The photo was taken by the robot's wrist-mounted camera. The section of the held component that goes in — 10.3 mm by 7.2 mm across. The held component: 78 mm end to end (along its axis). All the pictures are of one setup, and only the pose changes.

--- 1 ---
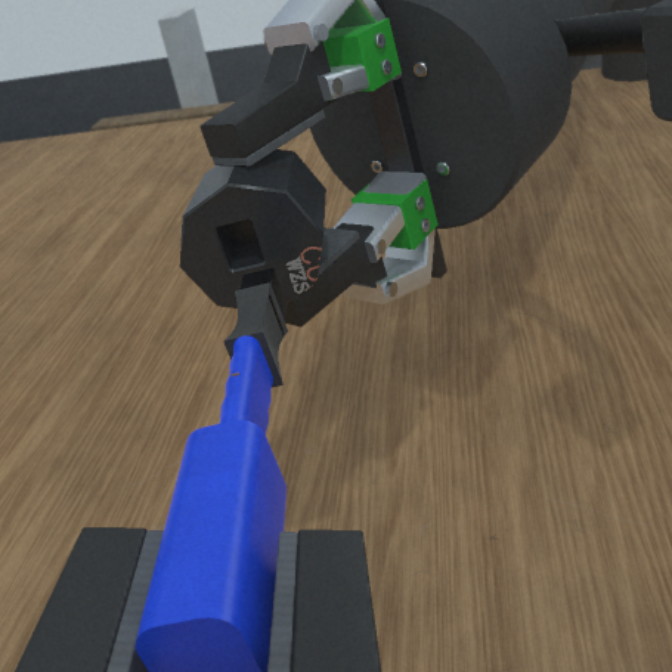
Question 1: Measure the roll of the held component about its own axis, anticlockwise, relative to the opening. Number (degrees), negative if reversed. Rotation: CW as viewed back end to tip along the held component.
0.4

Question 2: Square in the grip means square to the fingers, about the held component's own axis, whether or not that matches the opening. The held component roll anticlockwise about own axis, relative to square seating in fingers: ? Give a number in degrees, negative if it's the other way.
16.6

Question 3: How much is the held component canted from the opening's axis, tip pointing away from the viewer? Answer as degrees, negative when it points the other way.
-2.1

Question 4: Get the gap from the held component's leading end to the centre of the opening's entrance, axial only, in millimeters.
11

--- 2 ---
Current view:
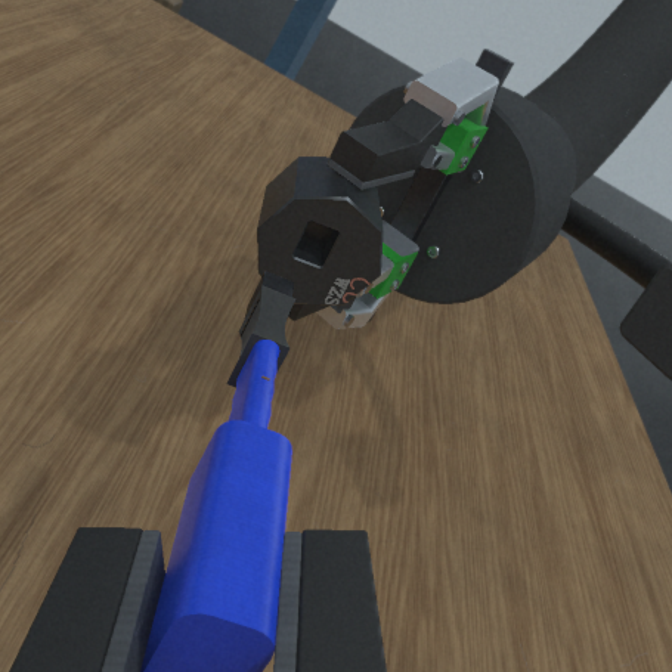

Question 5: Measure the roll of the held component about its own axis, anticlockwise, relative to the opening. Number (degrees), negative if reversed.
-1.5

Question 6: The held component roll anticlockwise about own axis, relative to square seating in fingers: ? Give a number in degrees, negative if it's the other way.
-24.1

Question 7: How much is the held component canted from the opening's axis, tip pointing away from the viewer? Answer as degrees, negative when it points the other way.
0.9

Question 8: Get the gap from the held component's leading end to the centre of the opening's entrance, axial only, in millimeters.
27

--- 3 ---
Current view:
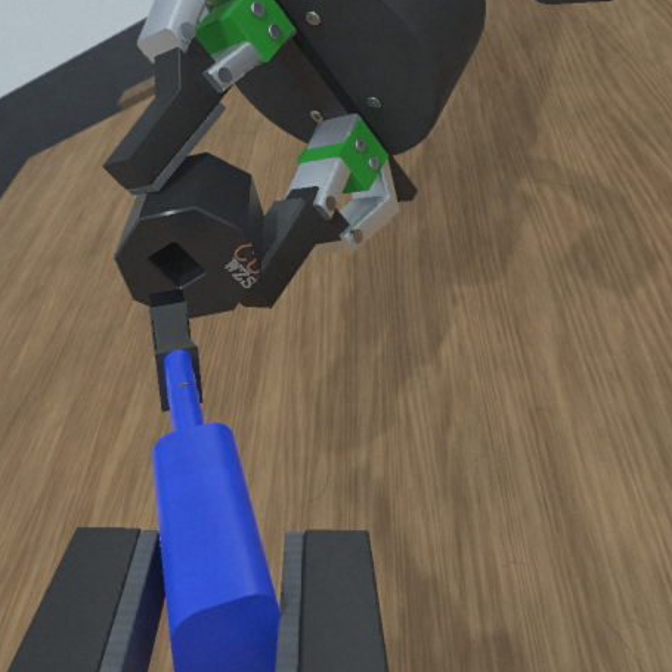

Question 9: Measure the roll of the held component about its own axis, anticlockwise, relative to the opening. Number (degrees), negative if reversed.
-35.2

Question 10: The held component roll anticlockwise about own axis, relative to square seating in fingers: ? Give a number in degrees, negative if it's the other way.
1.7

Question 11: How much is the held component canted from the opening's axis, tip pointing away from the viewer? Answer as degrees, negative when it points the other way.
13.3

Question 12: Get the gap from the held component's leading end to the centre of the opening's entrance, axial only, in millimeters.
18

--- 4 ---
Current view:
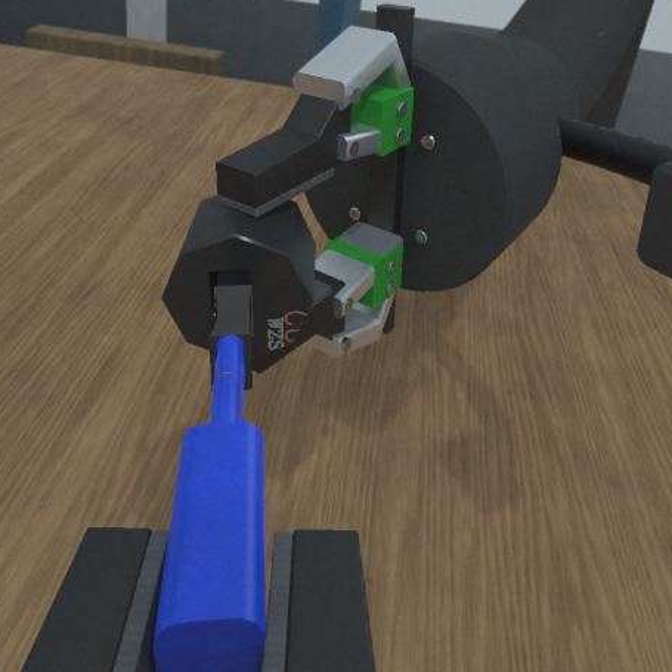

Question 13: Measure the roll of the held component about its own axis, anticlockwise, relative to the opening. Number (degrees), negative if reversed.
0.0

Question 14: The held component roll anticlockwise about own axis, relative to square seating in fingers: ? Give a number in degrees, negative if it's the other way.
0.0

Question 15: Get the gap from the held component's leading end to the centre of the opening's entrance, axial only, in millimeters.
6

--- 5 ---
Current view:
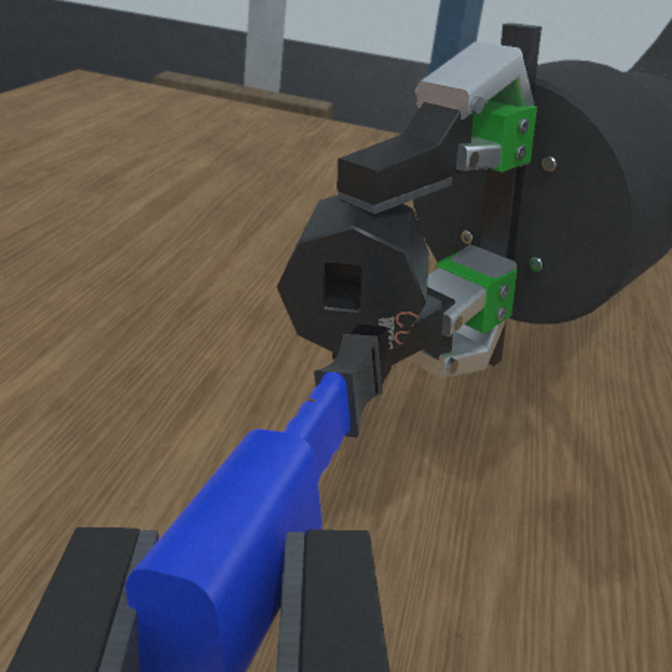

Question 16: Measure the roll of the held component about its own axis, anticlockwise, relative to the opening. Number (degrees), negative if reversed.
9.0

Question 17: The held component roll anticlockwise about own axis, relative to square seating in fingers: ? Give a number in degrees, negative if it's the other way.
7.0

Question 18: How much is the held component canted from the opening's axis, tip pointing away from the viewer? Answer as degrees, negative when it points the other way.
3.7

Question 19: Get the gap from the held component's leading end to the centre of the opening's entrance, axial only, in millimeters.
10

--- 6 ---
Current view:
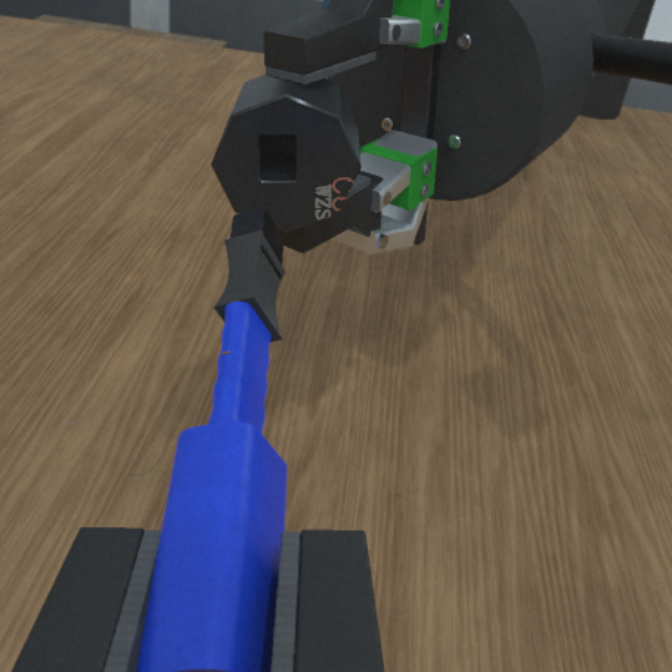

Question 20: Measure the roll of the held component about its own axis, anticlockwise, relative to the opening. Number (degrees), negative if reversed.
20.9

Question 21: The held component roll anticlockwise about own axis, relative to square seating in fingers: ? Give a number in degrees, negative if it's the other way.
20.8

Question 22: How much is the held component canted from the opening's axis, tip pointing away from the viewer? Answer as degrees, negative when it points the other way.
-15.7

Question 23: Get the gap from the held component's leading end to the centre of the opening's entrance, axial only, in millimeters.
22

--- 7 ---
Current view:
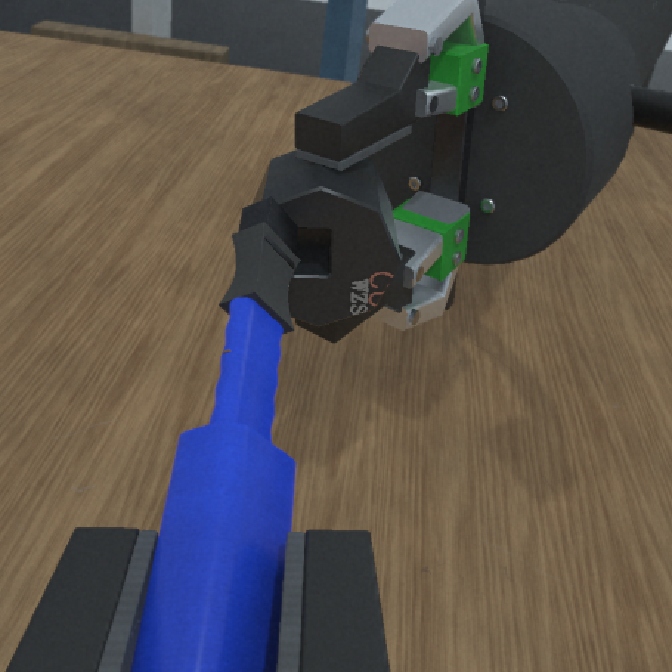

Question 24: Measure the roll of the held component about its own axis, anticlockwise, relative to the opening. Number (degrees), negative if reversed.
30.7

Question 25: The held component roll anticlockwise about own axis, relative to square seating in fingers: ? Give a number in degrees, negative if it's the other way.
30.9

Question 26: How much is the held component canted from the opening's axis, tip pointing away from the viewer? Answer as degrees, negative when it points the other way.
-19.0

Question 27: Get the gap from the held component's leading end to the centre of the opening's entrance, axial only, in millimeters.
3

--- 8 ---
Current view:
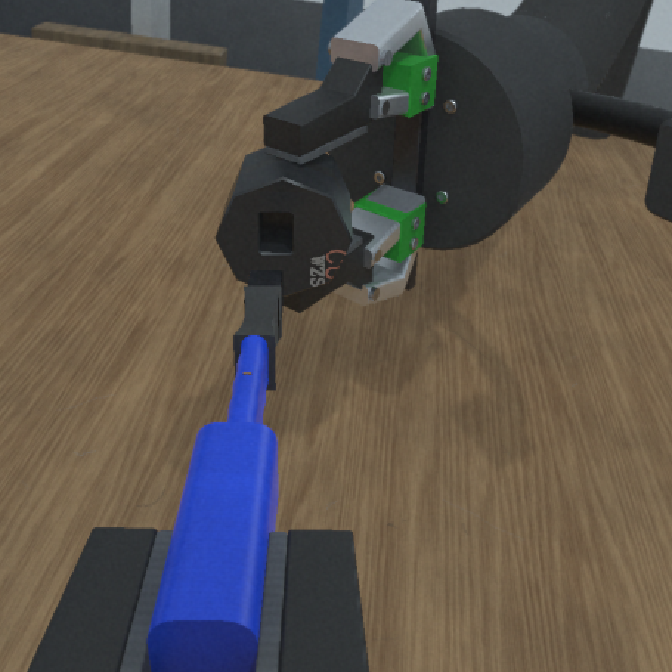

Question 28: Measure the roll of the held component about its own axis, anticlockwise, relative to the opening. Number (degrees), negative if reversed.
0.0

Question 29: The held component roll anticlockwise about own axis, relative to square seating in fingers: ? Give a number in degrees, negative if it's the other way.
0.0

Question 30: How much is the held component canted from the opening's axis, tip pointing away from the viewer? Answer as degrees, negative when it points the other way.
0.0

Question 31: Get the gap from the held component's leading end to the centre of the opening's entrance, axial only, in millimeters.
25
